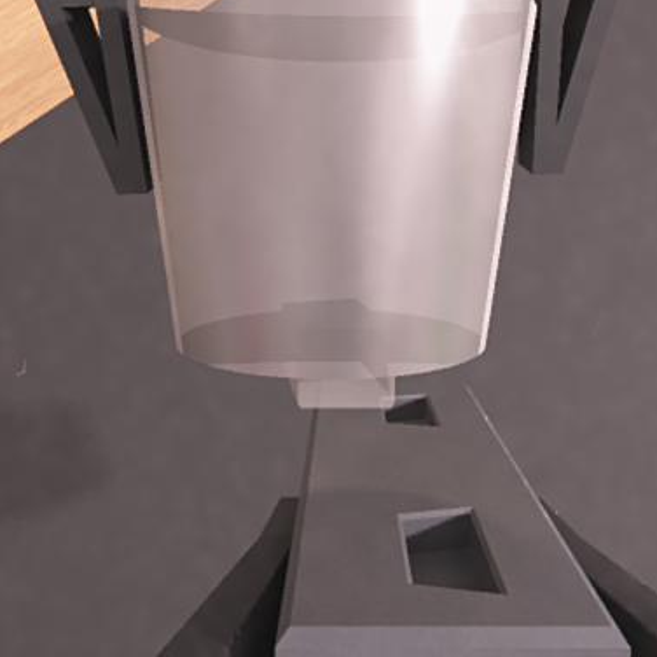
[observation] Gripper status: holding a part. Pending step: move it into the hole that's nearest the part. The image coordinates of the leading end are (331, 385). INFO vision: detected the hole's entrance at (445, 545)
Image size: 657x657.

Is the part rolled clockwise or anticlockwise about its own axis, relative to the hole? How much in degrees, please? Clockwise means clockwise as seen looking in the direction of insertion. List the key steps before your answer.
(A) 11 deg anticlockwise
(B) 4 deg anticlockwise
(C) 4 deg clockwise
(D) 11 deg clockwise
Across its leading end, its midline runs from (291, 387) to (370, 383)
Matched to the hole, that would run from (291, 384) to (371, 385)
So it's rolled about 11° anticlockwise
Answer: A
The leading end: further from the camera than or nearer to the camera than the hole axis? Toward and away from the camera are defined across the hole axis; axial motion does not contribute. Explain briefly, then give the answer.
Leading end at (331, 385), hole at (445, 545)
Gap along the axis ≈ 26.0 mm
Pushed straight in, it lands at (331, 581)
Its miss has a component of 40.4 px nearer to the camera
Scale that way ≈ 4.05 px/mm
Offset = 40.4 / 4.05 = 10.0 mm
Answer: Nearer
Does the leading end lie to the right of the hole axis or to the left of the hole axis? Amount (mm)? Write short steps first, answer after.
Leading end at (331, 385), hole at (445, 545)
Gap along the axis ≈ 26.0 mm
Pushed straight in, it lands at (331, 581)
Its miss has a component of 113.3 px to the left
Scale that way ≈ 7.34 px/mm
Offset = 113.3 / 7.34 = 15.4 mm
Answer: Left, 15.4 mm
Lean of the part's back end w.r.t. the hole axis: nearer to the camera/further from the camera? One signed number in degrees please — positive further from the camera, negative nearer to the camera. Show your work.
Leading end at (331, 385)
30 mm back along its center line: (332, 147)
If it were straight, that would be at (330, 147)
The difference has a component of 0.0 px nearer to the camera
At about 0.92 px/mm, that's 0.0 / 0.92 = 0.0 mm
Its back end leans asin(0.0 / 30) = 0° that way
Answer: 0
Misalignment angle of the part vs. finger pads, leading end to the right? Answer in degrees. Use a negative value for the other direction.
-3
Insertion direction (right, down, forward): [0.00, 1.00, 0.07]
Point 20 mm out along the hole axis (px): (446, 408)
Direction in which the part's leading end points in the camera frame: [-0.01, 1.00, 0.07]
